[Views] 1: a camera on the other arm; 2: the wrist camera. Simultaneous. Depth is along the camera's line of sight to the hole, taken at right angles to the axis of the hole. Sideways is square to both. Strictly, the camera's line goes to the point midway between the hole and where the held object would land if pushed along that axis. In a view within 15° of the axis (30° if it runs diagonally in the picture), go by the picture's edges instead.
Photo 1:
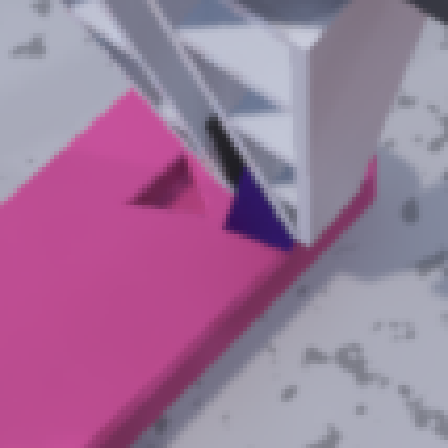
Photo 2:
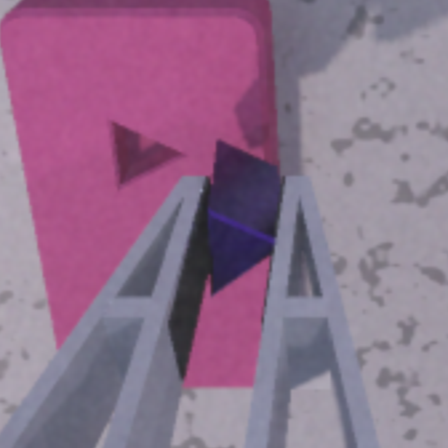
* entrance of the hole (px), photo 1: (174, 188)
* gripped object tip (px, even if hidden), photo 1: (259, 228)
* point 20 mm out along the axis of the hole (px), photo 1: (158, 115)
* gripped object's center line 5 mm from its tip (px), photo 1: (266, 209)
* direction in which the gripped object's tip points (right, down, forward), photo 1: [-0.32, 0.51, 0.80]
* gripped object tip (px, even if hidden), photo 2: (238, 169)
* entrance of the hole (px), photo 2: (137, 155)
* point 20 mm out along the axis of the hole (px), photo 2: (94, 242)
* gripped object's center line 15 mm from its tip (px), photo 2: (236, 209)
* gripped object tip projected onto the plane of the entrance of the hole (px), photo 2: (243, 151)
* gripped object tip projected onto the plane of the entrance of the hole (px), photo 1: (261, 244)
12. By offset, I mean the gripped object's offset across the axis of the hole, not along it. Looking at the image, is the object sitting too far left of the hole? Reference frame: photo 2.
No
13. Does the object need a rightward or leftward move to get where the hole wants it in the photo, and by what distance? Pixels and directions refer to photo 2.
Leftward, 18.1 mm
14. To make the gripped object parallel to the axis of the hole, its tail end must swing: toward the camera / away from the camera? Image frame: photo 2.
away
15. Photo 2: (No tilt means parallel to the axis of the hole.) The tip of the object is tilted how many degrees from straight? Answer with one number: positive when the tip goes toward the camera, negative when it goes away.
-20°
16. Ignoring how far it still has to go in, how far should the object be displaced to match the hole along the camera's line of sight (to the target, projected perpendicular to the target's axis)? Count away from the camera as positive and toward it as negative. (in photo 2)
+8.2 mm
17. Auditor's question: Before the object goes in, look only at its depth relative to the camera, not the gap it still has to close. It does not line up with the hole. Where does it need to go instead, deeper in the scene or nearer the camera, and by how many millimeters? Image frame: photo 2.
Deeper in the scene, 8.2 mm
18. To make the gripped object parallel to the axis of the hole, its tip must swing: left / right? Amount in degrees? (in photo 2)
right, 3 degrees
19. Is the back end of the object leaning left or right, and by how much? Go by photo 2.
Right, 3°
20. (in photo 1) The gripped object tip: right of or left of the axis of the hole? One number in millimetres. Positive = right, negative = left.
13.4
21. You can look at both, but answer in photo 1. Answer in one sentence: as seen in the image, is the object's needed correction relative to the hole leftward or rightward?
Its needed correction is leftward.
